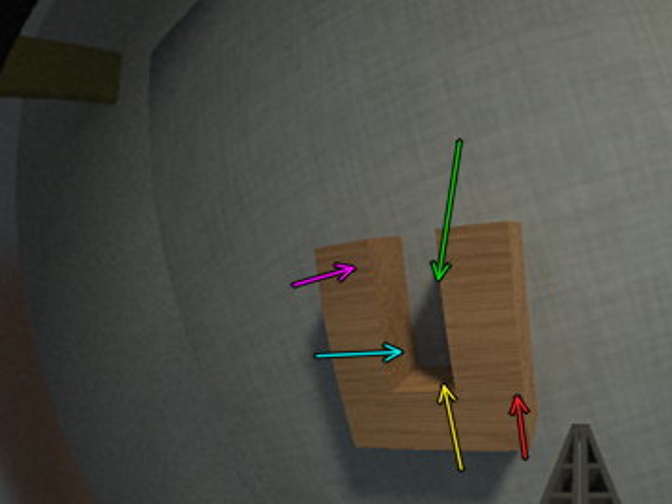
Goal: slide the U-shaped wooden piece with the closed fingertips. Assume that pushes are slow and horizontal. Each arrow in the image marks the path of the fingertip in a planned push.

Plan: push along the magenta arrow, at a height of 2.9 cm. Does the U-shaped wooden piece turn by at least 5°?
Yes.

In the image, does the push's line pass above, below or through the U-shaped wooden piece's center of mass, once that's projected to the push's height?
Above it

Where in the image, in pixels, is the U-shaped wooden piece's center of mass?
(430, 348)

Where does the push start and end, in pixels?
From (293, 285) to (352, 268)
